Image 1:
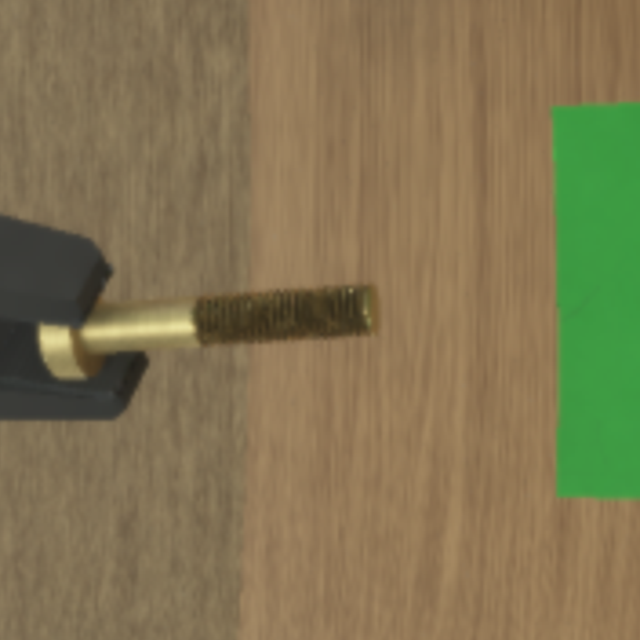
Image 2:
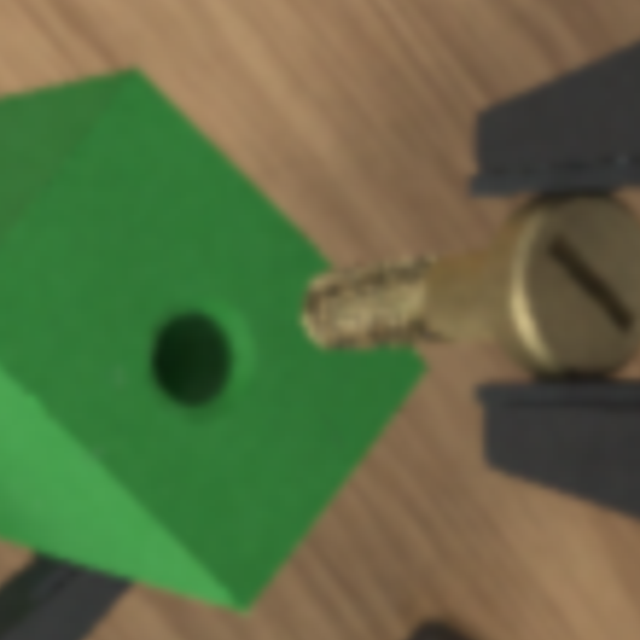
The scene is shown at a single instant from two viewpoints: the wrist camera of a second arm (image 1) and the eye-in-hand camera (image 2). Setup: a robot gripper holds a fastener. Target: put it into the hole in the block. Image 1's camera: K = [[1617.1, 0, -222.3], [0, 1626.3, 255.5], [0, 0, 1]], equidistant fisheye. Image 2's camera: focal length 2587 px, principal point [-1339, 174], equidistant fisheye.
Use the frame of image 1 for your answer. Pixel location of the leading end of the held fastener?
[374, 309]
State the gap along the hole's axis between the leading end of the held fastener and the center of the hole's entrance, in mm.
18.4 mm
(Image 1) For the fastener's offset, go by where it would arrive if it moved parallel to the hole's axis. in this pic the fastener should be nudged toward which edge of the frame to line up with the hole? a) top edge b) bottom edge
a
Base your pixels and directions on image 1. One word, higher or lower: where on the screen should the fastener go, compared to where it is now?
higher
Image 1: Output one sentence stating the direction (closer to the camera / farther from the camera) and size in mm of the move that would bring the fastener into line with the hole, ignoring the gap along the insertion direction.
Move it 3.6 mm closer to the camera.
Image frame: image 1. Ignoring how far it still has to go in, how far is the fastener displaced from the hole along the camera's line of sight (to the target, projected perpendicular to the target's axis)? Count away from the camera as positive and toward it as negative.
+3.6 mm
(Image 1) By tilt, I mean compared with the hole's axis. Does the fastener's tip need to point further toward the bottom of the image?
Yes
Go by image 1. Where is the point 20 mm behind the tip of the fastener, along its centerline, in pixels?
[172, 323]
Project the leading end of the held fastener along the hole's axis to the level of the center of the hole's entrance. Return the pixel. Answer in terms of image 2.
[218, 306]
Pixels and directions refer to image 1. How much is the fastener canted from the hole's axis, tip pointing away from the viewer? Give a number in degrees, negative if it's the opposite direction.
-1
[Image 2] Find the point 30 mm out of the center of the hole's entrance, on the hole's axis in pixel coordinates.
[400, 374]
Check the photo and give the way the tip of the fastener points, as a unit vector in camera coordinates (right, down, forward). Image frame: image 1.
[0.82, -0.08, -0.56]
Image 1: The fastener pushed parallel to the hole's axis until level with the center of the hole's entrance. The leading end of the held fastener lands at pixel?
[573, 305]
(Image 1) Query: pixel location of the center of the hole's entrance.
[569, 291]
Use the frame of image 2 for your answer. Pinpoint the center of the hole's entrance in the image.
[199, 359]
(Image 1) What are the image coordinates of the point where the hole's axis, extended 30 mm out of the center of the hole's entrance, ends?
[243, 297]
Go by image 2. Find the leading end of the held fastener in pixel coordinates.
[335, 309]
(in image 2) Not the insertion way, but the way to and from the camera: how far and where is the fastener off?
1.3 mm too far from the camera
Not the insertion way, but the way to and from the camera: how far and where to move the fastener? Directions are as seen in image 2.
1.3 mm closer to the camera
